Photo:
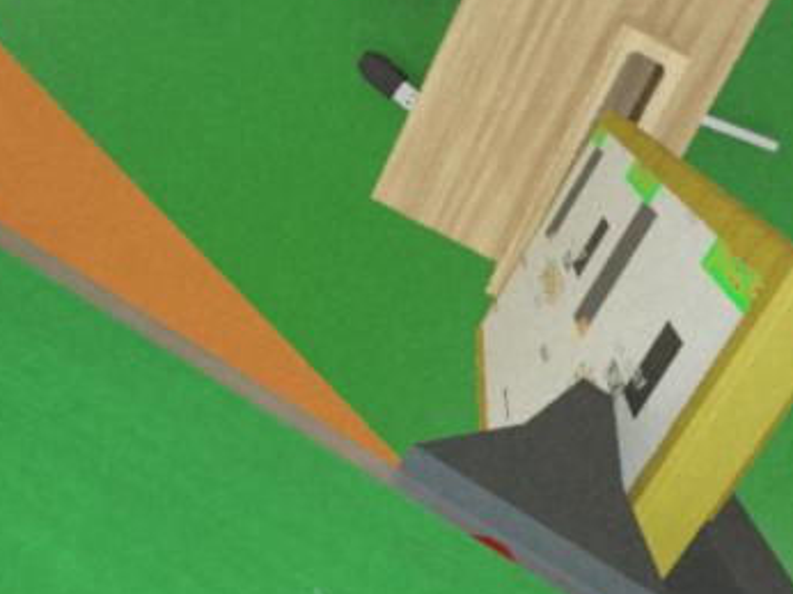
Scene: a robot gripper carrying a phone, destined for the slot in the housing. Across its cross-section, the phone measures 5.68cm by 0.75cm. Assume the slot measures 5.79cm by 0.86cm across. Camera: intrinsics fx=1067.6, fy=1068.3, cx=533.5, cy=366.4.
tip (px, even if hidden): (553, 230)
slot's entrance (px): (584, 181)
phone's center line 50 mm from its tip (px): (575, 290)
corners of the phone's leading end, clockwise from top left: (608, 114), (628, 126), (501, 340), (481, 329)
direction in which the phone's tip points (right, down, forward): [-0.06, -0.33, 0.94]
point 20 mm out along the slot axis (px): (581, 199)

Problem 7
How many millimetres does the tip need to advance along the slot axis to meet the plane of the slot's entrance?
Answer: Hard to tell when looking along the axis: probably 0 to 13 mm. A look from the side would settle it.
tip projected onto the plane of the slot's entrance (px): (553, 227)
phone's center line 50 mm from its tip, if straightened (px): (537, 295)

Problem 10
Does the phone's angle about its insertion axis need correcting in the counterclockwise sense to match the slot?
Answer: Yes.

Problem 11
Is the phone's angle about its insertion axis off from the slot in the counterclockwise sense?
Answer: No.

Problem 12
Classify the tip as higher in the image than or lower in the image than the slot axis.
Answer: lower

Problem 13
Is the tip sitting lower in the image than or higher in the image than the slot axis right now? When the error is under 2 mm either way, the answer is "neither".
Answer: lower

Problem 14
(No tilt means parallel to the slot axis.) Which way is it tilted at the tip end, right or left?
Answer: left

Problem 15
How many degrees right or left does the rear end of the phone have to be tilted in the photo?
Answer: 8° left.

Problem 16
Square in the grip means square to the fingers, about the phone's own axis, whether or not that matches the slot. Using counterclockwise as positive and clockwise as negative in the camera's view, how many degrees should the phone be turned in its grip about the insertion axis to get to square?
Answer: -3°

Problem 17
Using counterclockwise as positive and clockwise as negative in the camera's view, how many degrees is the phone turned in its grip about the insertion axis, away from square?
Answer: +3°

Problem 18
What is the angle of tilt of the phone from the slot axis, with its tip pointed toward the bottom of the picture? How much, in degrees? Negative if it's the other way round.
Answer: 1

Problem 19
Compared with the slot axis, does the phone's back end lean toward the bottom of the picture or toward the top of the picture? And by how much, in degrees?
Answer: up, 1°
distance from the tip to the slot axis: 12.2 mm
